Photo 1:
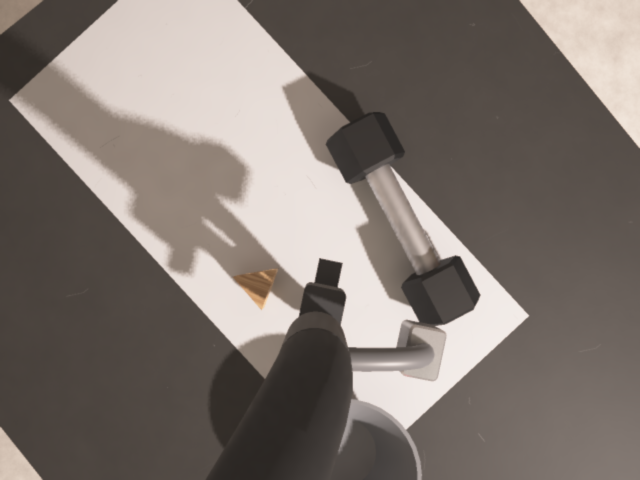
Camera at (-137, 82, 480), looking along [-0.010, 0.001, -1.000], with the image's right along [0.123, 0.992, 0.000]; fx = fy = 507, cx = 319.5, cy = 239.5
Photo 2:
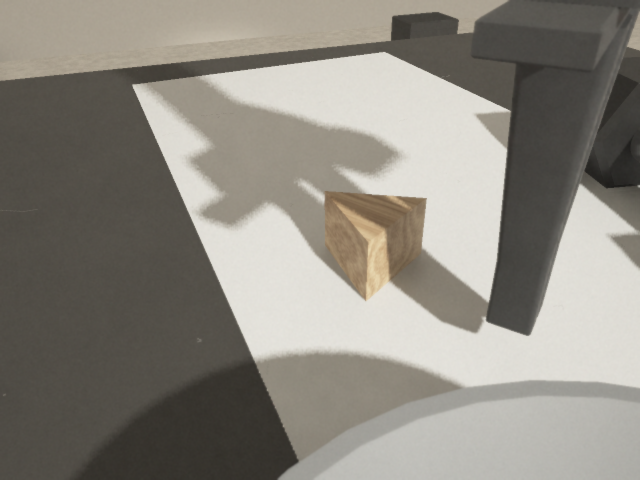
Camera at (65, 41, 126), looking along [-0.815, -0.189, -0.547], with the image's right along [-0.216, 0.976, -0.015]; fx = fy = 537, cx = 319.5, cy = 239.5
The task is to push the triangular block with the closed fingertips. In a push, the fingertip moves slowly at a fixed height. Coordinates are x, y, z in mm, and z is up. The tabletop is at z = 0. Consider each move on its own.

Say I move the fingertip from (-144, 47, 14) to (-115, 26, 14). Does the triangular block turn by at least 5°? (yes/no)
yes

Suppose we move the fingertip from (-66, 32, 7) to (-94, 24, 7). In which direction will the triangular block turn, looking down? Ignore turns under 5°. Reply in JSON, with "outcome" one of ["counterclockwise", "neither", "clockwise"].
{"outcome": "clockwise"}

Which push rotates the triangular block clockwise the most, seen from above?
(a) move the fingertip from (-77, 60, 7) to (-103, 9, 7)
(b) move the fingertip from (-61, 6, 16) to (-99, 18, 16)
(a)

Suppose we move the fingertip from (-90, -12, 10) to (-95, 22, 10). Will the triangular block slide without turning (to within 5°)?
No.

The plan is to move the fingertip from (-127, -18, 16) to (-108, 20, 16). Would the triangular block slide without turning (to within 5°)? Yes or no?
Yes
